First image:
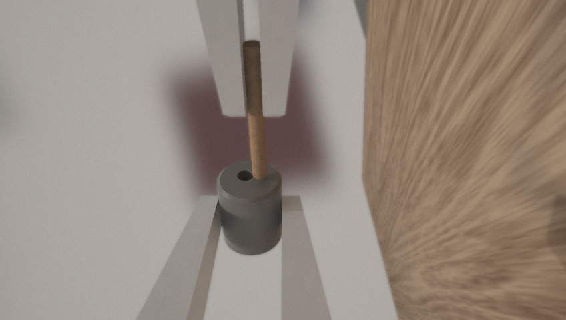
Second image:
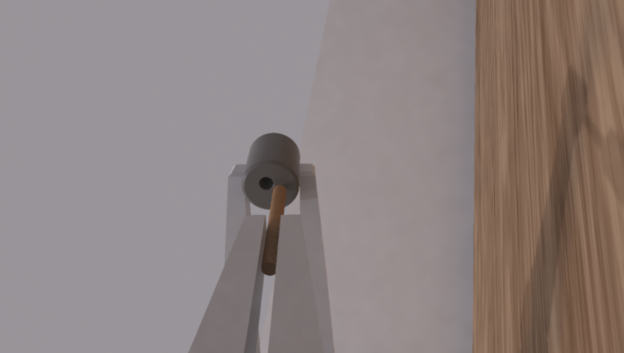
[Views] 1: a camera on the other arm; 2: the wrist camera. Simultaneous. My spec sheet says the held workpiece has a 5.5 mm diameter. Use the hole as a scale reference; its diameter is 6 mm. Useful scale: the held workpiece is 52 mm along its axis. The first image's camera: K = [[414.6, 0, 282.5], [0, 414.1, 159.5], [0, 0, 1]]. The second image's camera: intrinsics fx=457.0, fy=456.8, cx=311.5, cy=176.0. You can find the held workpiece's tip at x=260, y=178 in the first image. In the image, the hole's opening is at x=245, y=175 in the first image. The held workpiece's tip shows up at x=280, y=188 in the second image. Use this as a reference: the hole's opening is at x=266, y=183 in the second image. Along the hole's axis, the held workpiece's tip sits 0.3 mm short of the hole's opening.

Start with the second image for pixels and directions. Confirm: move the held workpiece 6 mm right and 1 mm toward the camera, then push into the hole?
No. That move goes the wrong way. Move the held workpiece 6 mm left and 1 mm toward the camera. Then push it straight in.
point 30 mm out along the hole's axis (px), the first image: x=240, y=106
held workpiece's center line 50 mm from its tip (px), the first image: x=252, y=50
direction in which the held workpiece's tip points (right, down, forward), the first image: [0.01, 0.78, 0.62]
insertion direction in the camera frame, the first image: [0.00, 0.78, 0.62]
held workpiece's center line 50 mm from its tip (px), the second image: x=270, y=264
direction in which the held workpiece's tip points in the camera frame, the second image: [0.00, -0.47, 0.88]
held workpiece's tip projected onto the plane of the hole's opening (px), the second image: x=280, y=187
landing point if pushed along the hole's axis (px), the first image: x=260, y=178
